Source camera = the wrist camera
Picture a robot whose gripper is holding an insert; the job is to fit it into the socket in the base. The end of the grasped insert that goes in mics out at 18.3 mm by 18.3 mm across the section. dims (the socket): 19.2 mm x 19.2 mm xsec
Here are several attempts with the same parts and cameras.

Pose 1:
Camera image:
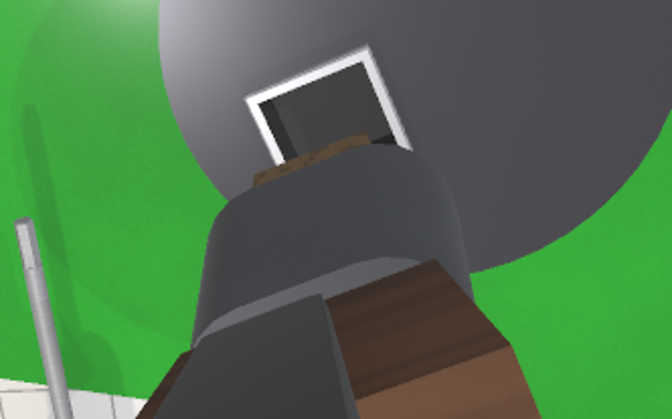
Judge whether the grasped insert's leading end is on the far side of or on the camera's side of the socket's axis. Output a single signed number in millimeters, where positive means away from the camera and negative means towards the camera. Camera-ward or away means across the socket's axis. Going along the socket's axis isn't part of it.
0
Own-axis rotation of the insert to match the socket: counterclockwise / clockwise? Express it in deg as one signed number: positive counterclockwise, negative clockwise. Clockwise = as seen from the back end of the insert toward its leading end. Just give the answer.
0.0
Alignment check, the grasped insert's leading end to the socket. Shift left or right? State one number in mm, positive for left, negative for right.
0
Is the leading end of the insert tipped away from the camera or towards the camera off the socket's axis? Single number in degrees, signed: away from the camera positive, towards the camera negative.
0.0
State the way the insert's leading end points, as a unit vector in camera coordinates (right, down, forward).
[0.00, -0.52, 0.85]

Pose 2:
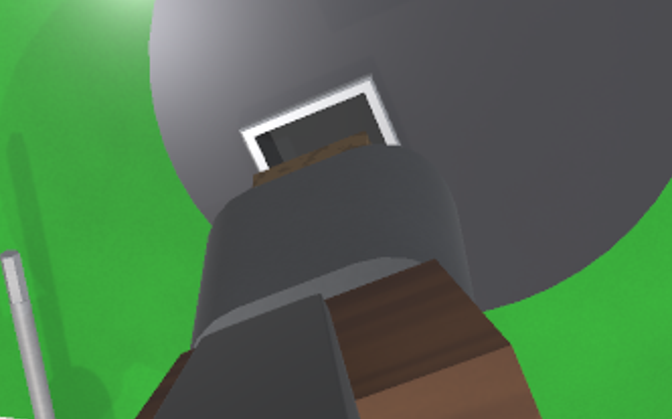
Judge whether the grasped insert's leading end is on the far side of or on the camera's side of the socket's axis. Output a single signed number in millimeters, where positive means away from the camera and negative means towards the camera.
0
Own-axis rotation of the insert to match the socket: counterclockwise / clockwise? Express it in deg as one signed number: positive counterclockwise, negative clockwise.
0.0
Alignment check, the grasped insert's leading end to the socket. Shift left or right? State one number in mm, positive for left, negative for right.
0
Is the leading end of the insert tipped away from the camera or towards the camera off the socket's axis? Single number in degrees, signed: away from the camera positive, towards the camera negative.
0.0
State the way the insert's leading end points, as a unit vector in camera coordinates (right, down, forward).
[0.00, -0.52, 0.85]

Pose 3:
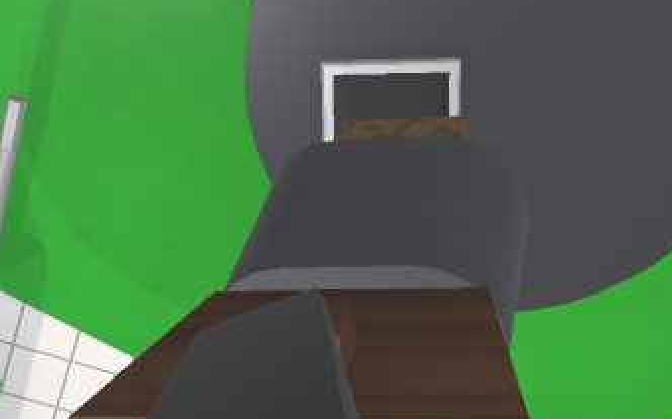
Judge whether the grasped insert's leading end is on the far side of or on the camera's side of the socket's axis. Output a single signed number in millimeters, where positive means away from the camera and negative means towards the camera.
-2
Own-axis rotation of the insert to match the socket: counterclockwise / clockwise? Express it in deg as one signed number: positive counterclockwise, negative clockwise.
-5.8
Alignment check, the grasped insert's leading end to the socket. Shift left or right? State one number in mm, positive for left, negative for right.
2
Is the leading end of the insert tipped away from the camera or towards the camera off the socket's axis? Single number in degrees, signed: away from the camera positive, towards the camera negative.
-2.4
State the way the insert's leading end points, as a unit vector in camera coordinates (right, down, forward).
[0.19, -0.57, 0.80]

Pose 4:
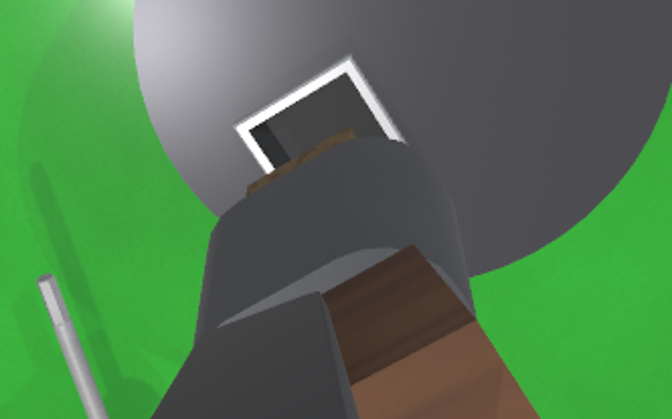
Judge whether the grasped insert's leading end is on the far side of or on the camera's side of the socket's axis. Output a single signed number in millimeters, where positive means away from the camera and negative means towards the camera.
0
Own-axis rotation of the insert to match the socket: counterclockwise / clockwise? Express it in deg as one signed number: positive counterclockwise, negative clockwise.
0.0
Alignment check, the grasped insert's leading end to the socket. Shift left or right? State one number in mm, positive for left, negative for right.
0
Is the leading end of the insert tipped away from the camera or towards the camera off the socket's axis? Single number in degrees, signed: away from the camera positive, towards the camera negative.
0.1
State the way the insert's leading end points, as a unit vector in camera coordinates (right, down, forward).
[0.00, -0.52, 0.86]
